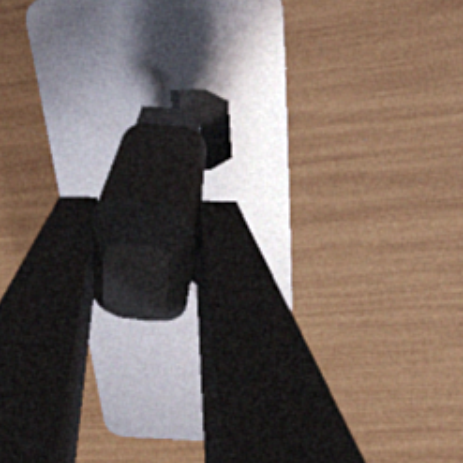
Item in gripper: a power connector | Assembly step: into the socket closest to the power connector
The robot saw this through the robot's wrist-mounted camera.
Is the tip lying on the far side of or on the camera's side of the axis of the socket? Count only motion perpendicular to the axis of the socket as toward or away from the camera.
far side

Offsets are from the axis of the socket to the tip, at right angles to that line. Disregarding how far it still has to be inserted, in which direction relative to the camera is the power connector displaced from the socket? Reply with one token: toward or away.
away

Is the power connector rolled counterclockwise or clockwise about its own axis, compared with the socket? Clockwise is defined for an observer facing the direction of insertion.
clockwise

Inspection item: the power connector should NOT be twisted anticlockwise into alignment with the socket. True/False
False

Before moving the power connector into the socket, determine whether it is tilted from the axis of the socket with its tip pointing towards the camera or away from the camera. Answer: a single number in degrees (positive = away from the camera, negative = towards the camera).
0.2
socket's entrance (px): [202, 130]
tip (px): [169, 149]
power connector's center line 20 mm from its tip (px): [158, 194]
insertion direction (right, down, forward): [0.15, -0.47, 0.87]
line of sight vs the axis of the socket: 28.7°
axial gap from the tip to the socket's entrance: 10 mm
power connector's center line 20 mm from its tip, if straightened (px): [157, 195]
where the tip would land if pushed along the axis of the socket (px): [174, 130]
